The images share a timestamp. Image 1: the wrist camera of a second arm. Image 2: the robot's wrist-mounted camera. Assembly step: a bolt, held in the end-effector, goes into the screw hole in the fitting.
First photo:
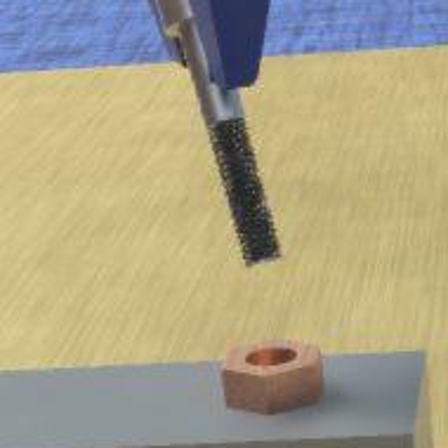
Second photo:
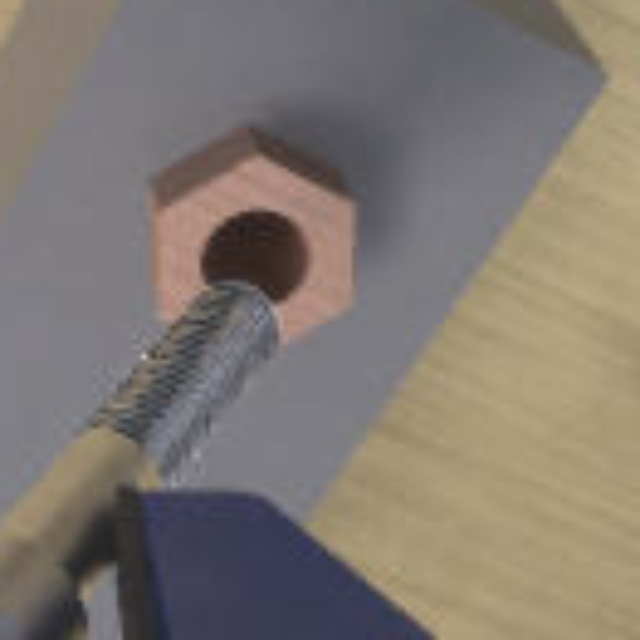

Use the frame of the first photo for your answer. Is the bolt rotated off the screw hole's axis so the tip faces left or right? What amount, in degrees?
9° right

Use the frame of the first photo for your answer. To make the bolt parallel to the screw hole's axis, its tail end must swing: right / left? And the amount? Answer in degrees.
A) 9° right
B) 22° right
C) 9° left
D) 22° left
A

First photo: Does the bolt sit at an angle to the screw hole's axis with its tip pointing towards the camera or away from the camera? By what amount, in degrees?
25° towards

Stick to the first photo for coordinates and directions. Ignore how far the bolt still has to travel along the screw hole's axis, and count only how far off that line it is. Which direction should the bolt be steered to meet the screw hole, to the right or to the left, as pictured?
It should be steered to the left.

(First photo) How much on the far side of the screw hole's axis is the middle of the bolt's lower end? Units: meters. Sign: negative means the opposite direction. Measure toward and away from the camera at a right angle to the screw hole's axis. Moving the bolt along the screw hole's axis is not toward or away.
0.0030

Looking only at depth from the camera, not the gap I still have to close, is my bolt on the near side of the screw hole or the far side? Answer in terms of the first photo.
It's on the far side.

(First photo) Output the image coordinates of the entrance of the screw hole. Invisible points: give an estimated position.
(271, 356)

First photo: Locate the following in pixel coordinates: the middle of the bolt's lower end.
(265, 265)

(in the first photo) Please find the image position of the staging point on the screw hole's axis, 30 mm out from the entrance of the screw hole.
(245, 142)

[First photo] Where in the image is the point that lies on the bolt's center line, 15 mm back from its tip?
(235, 158)

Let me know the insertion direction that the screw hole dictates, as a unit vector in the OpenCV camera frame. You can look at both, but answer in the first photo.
[0.07, 0.88, 0.47]

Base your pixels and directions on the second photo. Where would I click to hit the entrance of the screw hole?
(255, 260)

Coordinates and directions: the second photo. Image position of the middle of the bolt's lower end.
(237, 321)

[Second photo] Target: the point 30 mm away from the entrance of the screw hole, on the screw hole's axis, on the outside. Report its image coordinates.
(320, 493)

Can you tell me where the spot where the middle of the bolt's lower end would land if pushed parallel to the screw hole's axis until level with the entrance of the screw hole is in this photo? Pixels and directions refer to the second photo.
(217, 239)

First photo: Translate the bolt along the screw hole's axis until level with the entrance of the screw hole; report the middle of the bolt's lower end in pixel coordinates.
(275, 348)

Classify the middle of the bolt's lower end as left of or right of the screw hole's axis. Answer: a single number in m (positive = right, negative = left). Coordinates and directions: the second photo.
-0.0021

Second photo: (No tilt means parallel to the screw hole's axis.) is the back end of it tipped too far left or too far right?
left

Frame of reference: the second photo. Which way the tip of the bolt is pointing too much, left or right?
It points too much to the right.
